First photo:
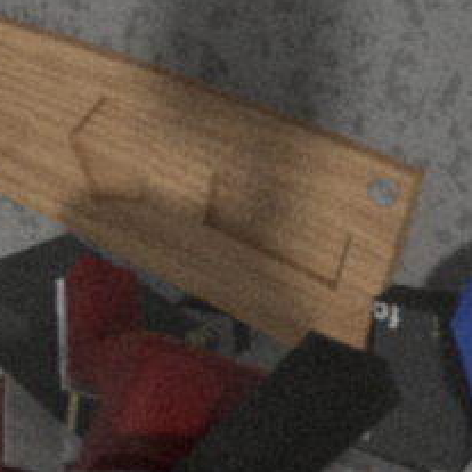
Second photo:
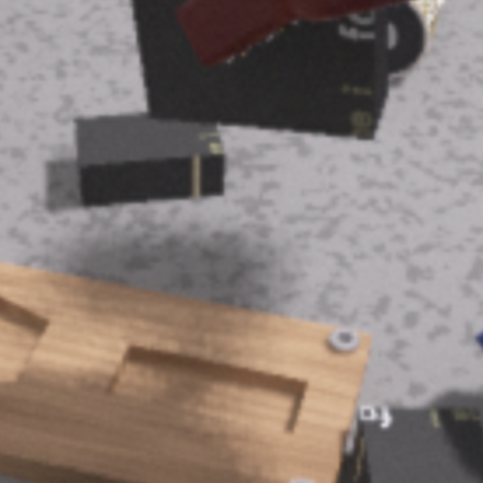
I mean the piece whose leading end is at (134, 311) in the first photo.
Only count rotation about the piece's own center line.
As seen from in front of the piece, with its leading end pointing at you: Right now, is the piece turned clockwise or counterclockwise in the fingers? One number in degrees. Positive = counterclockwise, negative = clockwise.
-20
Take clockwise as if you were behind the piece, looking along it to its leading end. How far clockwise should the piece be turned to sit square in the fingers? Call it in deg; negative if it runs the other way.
+20
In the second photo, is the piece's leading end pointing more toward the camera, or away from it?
Away
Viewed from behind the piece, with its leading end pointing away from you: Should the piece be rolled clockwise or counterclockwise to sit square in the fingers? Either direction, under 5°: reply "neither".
Clockwise
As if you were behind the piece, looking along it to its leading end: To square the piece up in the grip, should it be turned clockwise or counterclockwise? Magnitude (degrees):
20° clockwise
